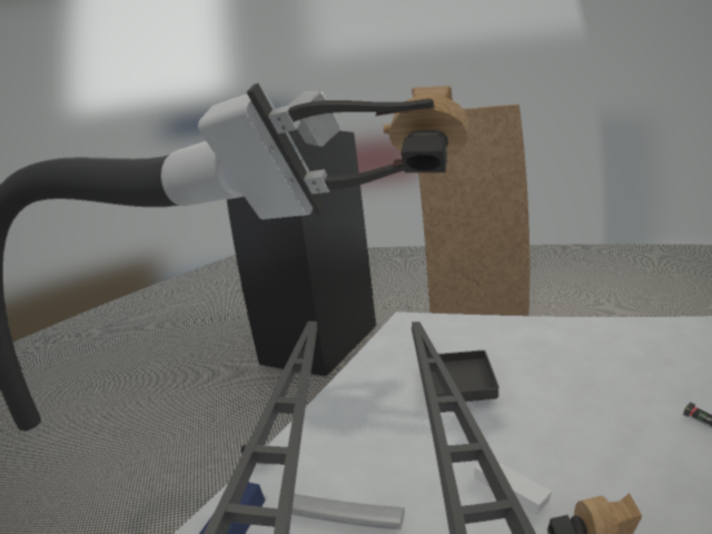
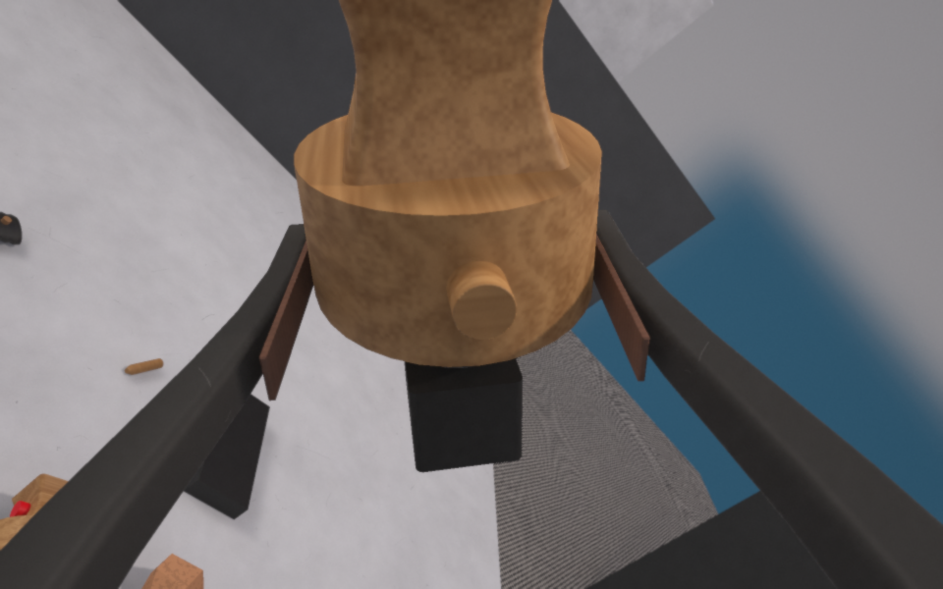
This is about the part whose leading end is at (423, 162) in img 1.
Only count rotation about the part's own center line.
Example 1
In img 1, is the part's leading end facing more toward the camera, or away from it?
toward
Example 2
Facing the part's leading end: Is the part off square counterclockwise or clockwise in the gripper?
clockwise
